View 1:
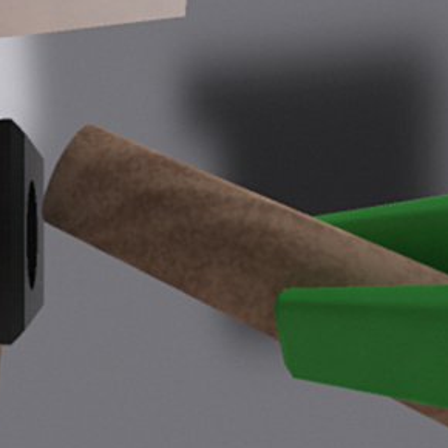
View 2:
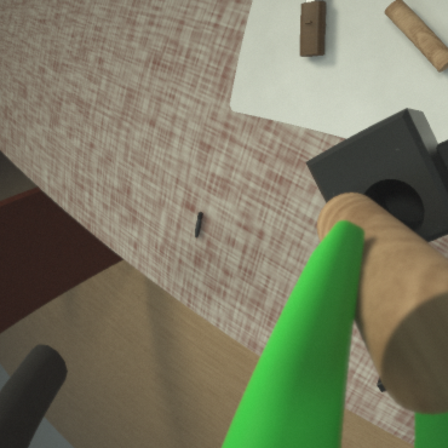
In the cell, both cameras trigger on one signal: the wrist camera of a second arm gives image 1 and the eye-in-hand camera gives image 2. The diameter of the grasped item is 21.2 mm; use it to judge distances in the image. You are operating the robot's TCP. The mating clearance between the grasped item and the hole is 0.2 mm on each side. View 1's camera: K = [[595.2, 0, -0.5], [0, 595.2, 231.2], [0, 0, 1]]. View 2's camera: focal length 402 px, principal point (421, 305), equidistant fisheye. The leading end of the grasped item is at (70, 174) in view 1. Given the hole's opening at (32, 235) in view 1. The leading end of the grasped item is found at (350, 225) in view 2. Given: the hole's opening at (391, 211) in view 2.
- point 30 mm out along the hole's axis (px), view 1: (192, 235)
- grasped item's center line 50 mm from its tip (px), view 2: (395, 284)
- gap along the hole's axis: 7.3 mm
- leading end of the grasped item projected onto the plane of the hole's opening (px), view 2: (357, 220)
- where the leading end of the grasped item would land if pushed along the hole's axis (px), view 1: (33, 175)

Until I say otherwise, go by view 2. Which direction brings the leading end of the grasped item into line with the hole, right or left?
right

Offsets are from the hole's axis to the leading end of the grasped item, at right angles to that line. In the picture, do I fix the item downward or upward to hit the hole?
Fix it upward in the picture.

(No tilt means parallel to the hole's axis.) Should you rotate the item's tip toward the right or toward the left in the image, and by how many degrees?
Toward the right, 29°

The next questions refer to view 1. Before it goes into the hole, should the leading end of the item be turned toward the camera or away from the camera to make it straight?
toward

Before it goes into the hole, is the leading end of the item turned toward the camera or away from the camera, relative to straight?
away
